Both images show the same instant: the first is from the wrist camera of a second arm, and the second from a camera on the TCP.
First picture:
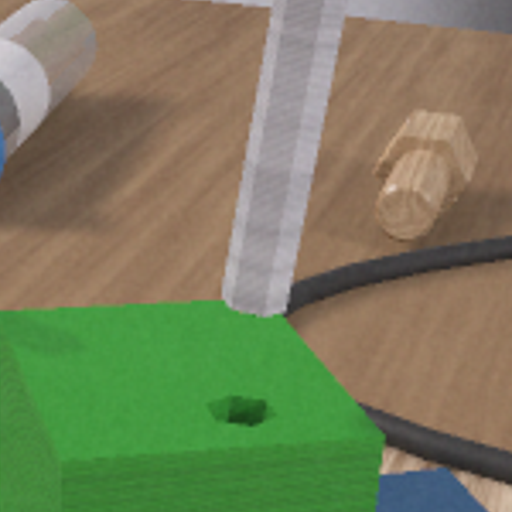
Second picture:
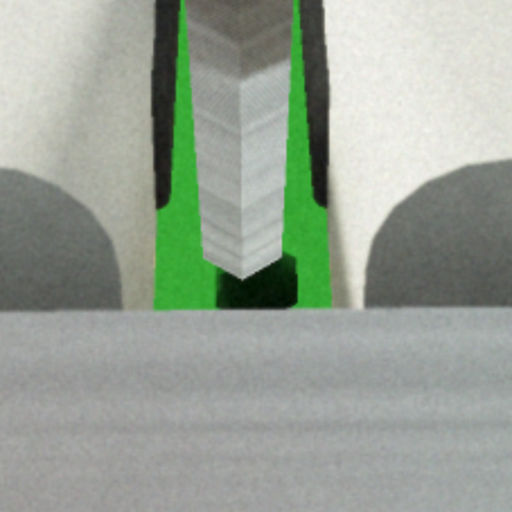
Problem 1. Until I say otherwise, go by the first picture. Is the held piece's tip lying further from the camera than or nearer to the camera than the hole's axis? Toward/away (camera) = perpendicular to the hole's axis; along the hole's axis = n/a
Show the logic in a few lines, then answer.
The first picture: tip at (253, 304), hole at (241, 410)
The second picture: tip at (242, 237), hole at (256, 282)
Let g be the gap along the axis, d the offset away from the first picture's camera, and s the offset to the right in the first picture
s ≈ 0.4 mm
In the first picture it looks 12.5 mm out along the axis: 0.91 g + 0.42 d = 12.5
In the second picture it looks 4.1 mm out along the axis: 0.36 g + 0.79 d - 0.5 s = 4.1
Solving: g = 14.2 mm, d = -1.0 mm
Answer: nearer
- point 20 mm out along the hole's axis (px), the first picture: (253, 254)
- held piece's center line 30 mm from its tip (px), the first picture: (301, 47)
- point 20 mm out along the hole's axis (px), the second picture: (234, 200)
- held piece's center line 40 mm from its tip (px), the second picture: (239, 32)
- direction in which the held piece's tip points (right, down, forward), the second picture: [0.01, 0.50, 0.87]
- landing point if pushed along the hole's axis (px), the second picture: (257, 292)
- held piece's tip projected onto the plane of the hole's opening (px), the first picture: (244, 414)

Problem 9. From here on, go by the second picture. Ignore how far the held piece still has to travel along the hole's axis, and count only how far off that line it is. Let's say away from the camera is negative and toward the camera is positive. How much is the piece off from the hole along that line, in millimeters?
+1.0 mm
